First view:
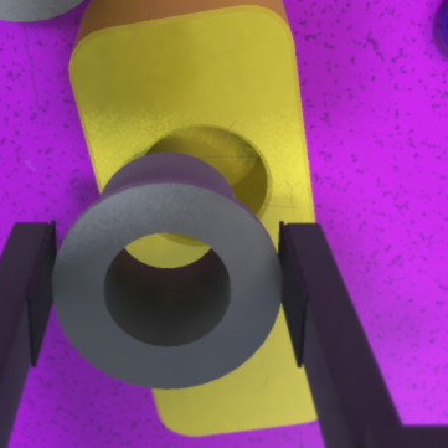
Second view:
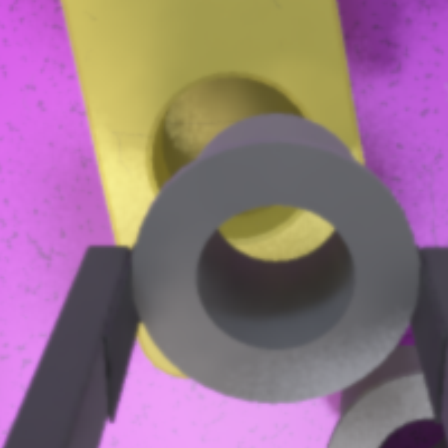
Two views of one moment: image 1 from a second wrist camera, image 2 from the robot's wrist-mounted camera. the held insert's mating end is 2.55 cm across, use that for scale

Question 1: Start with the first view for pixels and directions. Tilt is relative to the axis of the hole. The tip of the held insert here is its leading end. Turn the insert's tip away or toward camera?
toward
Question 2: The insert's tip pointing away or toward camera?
away
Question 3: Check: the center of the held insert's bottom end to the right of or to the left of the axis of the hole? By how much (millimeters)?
Left, 6.3 mm
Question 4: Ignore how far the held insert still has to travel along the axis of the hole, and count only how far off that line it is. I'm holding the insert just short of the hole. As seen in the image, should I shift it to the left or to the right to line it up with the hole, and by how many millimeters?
To the right, 6.3 mm
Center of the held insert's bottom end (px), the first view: (167, 219)
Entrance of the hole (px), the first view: (201, 187)
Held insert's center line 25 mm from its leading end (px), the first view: (167, 283)
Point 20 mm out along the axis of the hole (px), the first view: (203, 244)
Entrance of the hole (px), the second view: (234, 160)
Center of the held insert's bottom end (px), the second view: (276, 199)
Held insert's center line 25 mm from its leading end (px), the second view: (275, 271)
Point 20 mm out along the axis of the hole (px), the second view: (231, 182)
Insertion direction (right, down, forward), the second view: [-0.04, -0.21, 0.98]
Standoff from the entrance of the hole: 16.8 mm
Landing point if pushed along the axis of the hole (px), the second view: (274, 179)
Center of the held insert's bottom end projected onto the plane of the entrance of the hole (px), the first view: (169, 173)
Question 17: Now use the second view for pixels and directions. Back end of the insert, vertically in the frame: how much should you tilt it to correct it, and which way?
10°, up
